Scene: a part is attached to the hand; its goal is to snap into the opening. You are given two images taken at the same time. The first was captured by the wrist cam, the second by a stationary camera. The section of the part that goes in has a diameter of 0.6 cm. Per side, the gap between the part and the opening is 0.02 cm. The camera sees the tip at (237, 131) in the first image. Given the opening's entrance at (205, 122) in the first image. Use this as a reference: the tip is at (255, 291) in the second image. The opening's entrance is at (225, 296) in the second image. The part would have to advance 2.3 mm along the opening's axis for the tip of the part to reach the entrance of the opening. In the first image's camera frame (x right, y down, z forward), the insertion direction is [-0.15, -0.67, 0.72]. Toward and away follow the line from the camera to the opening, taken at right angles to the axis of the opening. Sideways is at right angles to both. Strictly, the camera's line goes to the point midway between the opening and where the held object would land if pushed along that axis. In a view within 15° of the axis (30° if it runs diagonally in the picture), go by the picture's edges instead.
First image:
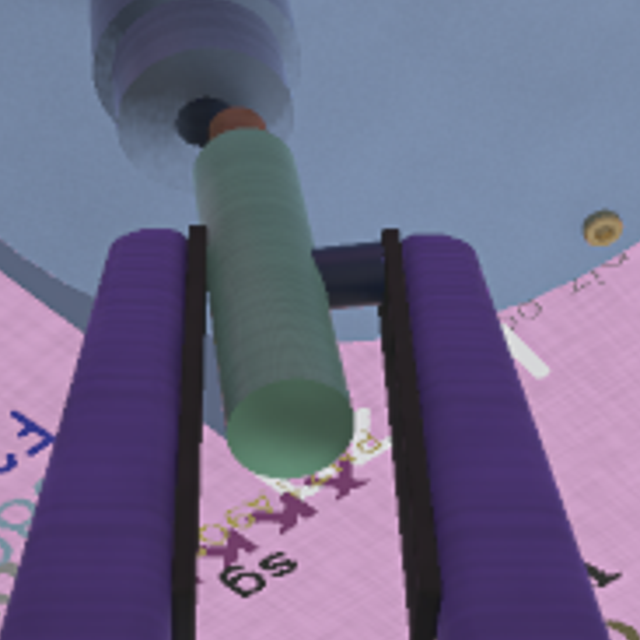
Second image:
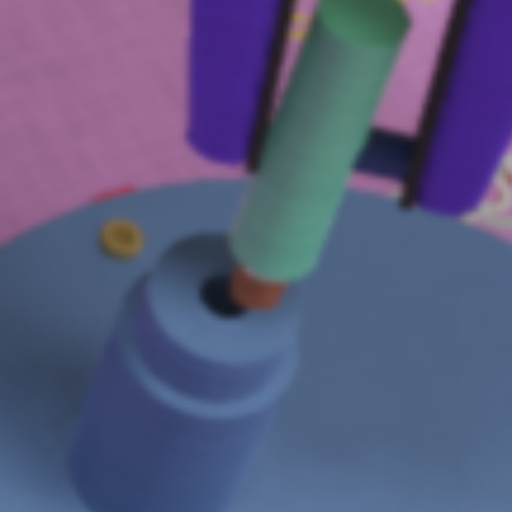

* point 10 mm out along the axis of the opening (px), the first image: (214, 183)
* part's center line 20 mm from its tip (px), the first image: (256, 240)
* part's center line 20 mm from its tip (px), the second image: (298, 180)
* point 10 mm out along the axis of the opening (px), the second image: (245, 251)
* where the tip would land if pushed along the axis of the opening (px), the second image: (250, 301)
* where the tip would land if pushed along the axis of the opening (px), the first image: (234, 118)
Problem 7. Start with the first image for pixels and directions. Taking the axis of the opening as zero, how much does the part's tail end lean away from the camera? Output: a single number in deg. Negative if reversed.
-7
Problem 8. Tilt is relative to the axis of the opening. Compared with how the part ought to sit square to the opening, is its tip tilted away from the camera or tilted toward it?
Away from the camera
